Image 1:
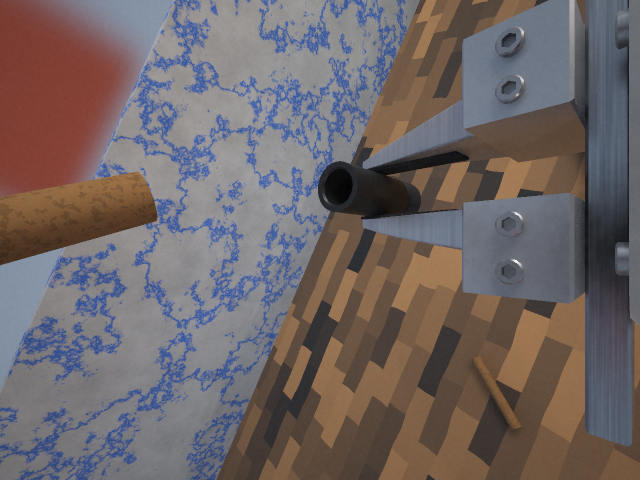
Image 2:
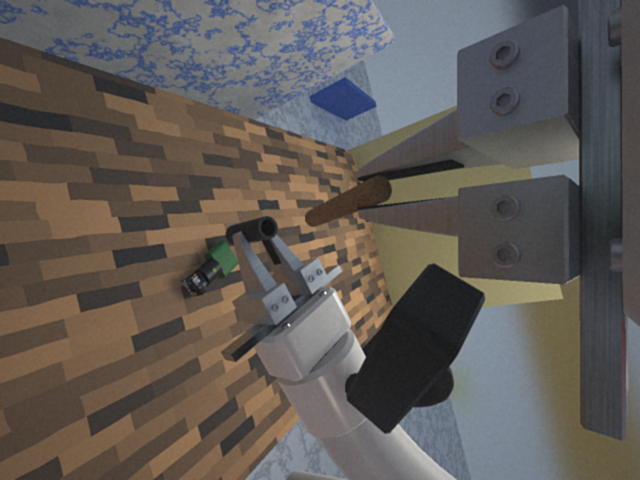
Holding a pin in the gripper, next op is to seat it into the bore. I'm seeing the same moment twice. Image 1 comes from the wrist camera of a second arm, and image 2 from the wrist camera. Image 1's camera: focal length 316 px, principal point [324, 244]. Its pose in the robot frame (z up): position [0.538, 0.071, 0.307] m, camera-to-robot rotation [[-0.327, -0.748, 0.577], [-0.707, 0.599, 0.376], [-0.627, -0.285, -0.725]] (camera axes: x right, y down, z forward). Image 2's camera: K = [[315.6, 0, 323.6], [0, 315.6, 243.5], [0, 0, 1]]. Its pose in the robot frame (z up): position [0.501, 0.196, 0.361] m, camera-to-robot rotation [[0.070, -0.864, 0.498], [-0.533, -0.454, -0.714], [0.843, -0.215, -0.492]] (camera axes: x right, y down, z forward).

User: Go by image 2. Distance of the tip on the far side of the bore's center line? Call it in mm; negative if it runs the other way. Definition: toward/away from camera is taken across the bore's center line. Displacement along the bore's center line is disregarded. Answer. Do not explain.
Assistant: -7.8
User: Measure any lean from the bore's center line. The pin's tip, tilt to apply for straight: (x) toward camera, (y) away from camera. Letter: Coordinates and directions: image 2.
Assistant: x
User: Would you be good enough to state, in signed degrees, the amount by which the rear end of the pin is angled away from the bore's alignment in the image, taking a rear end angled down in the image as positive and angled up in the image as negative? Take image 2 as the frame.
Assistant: -4°
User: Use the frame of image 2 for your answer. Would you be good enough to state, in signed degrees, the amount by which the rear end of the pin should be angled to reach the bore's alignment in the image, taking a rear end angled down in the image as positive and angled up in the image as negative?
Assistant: +4°
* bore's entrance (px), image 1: [336, 186]
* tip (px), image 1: [146, 197]
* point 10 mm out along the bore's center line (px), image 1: [310, 180]
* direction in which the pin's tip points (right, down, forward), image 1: [0.72, -0.34, 0.60]
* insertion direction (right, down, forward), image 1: [0.65, 0.00, 0.76]
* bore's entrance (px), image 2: [268, 227]
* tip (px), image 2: [313, 218]
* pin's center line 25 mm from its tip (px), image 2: [336, 207]
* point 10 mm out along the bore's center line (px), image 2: [279, 225]
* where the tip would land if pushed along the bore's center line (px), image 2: [256, 230]
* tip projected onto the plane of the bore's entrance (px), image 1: [332, 216]
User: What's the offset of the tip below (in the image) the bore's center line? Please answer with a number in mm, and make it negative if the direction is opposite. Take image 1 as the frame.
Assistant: 7.8
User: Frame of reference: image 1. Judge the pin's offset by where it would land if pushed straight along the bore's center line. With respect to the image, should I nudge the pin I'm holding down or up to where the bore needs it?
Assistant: up
